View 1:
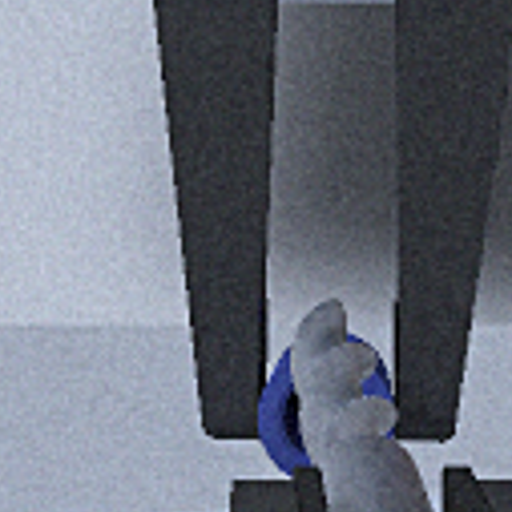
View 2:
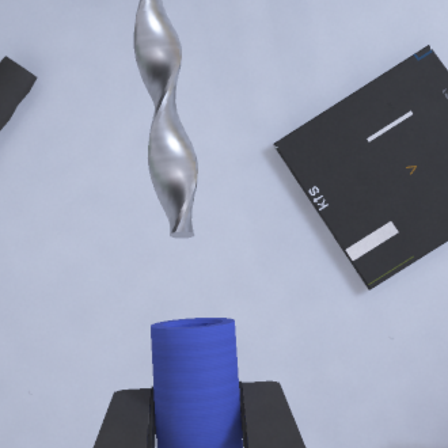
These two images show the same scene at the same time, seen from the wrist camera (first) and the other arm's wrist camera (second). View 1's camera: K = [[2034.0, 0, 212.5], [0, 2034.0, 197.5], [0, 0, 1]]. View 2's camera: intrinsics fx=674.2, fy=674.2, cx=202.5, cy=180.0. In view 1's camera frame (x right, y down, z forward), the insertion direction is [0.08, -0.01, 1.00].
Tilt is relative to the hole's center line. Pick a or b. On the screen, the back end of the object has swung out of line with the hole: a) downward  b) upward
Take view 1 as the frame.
a

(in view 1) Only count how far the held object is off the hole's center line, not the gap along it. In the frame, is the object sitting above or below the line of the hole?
Above

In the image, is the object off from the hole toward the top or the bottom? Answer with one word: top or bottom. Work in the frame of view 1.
top

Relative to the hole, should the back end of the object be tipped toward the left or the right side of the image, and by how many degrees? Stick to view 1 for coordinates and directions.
Toward the left side, 4 degrees

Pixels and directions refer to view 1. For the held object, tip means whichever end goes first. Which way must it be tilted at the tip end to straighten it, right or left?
right
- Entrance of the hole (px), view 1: (325, 419)
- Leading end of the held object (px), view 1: (326, 338)
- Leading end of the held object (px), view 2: (182, 235)
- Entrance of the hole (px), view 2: (192, 322)
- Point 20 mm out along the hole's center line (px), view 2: (186, 214)
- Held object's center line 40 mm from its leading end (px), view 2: (154, 22)
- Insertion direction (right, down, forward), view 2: [0.06, 0.99, -0.09]
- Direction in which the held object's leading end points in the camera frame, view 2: [0.14, 0.97, -0.22]
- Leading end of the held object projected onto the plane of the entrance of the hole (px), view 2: (187, 330)
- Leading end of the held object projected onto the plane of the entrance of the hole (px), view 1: (329, 327)

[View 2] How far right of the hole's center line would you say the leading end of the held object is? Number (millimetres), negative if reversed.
-0.9

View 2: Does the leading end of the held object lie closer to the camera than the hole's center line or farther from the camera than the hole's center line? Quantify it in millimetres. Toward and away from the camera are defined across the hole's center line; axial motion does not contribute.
Closer, 10.5 mm
